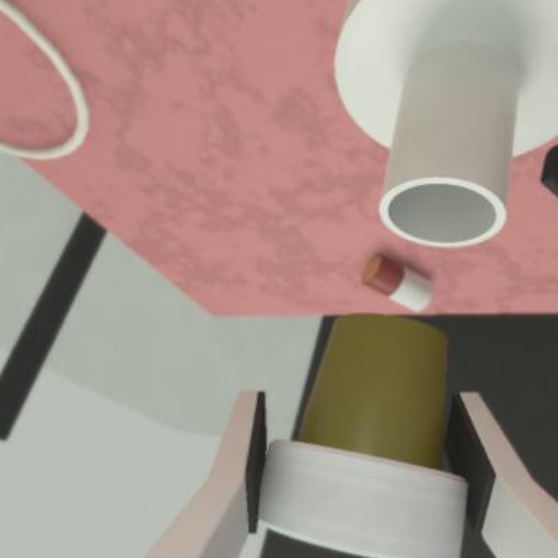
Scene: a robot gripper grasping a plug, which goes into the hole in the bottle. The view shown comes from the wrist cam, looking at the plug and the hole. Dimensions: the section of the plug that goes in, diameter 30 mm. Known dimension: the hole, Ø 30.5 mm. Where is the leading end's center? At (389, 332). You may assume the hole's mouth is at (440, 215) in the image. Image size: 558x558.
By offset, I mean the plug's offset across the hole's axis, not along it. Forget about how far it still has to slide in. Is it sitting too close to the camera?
Yes
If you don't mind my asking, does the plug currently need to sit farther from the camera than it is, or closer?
farther
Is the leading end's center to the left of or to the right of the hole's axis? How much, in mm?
Left, 8 mm
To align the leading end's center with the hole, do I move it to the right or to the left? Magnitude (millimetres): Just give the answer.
Right, 8 mm
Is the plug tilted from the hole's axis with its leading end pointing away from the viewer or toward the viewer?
Toward
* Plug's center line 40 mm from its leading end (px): (357, 515)
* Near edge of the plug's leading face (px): (390, 314)
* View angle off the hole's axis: 58°
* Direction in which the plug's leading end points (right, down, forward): [0.20, -0.95, 0.23]
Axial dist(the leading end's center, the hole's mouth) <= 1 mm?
No
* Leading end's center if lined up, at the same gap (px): (418, 363)
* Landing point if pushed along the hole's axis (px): (417, 165)
